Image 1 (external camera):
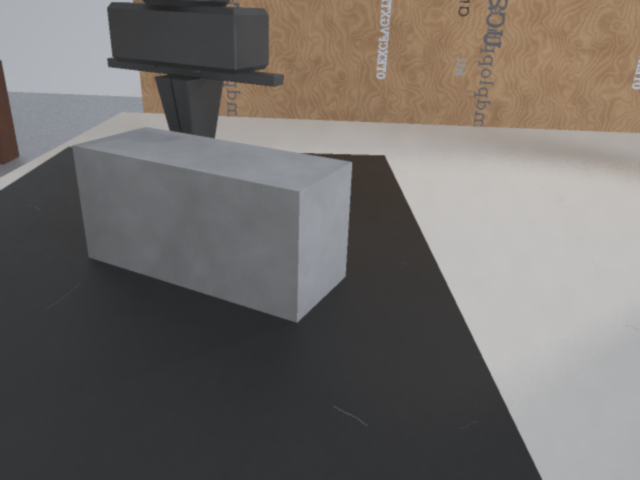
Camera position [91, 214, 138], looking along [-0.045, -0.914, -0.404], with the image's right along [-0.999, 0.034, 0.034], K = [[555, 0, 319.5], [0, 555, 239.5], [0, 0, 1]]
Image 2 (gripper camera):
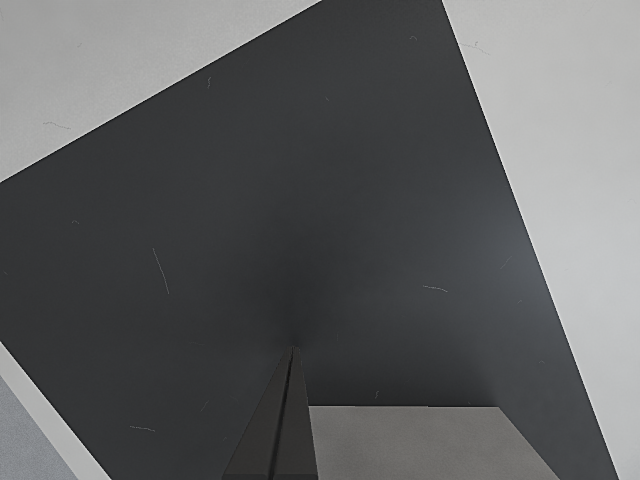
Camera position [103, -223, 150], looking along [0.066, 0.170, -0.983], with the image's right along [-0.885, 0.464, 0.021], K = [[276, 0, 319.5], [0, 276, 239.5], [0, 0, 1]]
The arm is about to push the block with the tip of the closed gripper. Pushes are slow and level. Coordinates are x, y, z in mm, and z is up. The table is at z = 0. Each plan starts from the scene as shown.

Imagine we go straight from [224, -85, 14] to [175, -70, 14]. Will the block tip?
No.

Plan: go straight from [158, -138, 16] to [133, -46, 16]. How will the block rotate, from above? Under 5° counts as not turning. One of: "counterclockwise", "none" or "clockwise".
counterclockwise

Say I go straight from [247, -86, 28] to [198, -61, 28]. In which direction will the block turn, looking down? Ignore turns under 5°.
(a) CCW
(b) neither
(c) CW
b

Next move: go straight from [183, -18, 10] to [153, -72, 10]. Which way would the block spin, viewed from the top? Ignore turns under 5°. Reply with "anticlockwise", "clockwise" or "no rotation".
clockwise

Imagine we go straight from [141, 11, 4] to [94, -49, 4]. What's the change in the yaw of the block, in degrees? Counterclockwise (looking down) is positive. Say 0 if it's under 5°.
36

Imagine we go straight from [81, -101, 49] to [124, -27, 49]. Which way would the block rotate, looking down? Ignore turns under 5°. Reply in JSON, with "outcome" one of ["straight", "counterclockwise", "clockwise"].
{"outcome": "clockwise"}

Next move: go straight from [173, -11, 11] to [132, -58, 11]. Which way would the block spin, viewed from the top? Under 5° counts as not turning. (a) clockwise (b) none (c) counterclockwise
b

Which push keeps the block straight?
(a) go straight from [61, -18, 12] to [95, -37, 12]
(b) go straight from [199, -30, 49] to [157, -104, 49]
(a)

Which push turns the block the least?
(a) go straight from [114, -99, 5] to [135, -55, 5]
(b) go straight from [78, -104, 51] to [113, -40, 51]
(a)

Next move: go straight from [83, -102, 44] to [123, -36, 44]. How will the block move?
It slides, and turns clockwise by about 35° (seen from above).
